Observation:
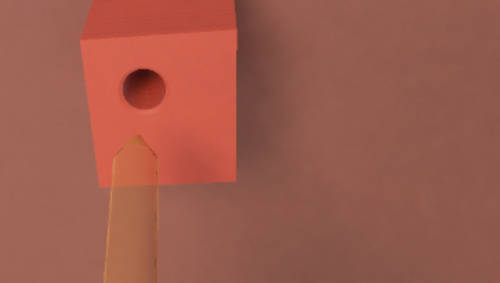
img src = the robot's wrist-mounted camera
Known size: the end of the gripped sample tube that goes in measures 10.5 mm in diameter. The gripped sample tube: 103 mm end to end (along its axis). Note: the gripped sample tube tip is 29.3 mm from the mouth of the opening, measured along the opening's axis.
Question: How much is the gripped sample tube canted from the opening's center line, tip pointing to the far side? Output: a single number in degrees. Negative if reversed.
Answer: -7

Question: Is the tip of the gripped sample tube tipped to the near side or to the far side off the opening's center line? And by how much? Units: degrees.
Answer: near side, 7°

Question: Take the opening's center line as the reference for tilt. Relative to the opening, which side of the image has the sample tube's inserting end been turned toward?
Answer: Left

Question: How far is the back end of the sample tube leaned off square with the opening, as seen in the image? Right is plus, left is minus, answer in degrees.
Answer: 3°

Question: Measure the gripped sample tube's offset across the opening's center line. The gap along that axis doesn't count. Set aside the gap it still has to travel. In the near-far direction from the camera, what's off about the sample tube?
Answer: It's too near the camera.

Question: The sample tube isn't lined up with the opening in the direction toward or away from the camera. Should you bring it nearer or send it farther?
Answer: Farther

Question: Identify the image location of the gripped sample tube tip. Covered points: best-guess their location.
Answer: (136, 139)

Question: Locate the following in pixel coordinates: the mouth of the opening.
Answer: (143, 91)

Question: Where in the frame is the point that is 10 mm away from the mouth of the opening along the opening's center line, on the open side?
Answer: (141, 108)

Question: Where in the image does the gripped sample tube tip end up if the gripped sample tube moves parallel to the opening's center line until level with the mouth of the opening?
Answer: (144, 86)

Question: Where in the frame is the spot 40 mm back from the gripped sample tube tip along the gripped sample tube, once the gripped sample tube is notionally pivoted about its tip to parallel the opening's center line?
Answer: (123, 236)
